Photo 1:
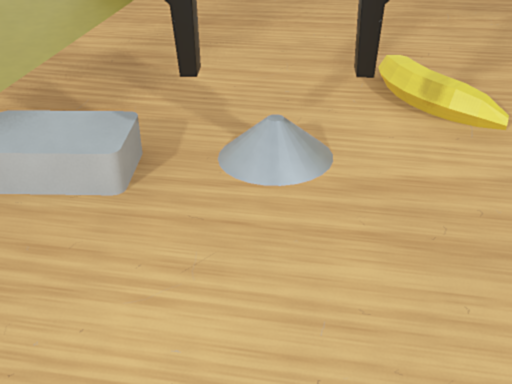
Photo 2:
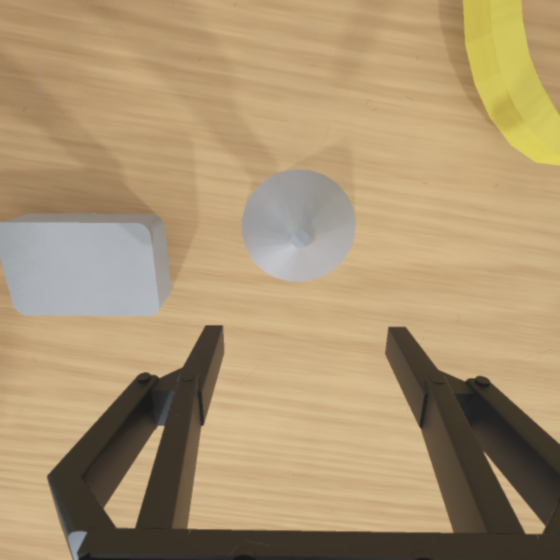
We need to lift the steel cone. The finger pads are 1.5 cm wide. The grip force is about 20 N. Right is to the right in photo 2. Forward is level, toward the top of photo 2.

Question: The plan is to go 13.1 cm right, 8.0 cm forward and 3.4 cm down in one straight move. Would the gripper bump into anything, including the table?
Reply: No
